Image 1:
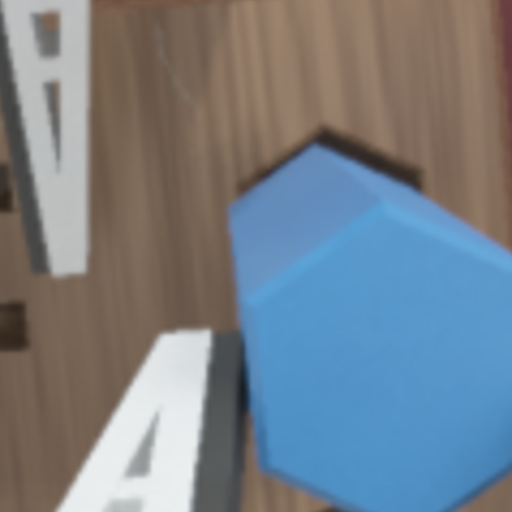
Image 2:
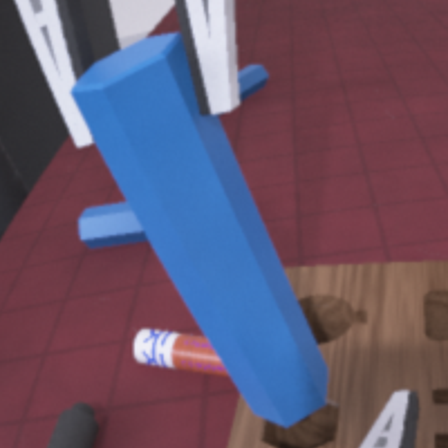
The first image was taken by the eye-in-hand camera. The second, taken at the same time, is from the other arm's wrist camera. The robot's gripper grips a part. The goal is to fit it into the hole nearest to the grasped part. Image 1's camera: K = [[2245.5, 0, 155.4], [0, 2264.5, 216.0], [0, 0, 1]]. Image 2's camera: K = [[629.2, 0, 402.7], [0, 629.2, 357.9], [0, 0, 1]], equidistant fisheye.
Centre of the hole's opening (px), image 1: (334, 233)
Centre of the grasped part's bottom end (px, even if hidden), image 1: (324, 250)
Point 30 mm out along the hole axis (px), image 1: (306, 283)
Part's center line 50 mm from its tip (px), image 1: (353, 298)
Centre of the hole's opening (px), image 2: (299, 422)
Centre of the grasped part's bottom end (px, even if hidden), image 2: (292, 393)
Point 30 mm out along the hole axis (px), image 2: (280, 343)
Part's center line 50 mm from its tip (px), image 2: (217, 251)
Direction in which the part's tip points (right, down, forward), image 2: [0.20, 0.65, 0.73]
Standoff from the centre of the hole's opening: 12 mm
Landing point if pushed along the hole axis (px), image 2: (299, 422)
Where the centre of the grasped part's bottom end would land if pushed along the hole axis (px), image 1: (334, 231)

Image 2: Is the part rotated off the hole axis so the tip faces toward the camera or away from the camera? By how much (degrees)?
Away, 2°

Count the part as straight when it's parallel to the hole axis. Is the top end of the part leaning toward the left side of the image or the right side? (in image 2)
Left side

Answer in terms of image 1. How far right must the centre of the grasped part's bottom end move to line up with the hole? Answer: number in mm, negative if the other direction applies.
0

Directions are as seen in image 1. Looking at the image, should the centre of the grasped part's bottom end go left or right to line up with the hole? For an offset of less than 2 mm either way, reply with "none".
none
